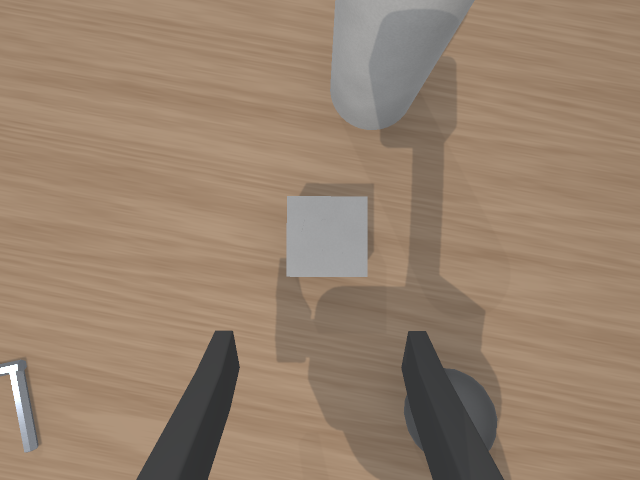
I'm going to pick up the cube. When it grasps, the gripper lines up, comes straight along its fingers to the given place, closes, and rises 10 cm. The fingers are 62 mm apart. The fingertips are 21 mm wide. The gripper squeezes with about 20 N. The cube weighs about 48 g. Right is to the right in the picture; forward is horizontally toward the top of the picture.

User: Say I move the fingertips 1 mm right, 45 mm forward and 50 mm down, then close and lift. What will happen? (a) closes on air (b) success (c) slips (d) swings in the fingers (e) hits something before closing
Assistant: b

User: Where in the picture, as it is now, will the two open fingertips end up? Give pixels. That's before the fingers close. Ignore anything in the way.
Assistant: (261, 235) and (382, 236)

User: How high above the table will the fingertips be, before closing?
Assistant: 22 mm

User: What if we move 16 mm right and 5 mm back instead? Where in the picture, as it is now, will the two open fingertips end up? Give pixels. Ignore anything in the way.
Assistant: (278, 363) and (447, 364)

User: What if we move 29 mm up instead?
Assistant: (213, 376) and (427, 377)

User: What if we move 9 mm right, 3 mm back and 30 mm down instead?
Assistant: (272, 339) and (409, 340)

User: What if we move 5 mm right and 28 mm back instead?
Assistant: (249, 426) and (418, 427)

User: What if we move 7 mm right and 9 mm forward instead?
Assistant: (256, 325) and (423, 326)
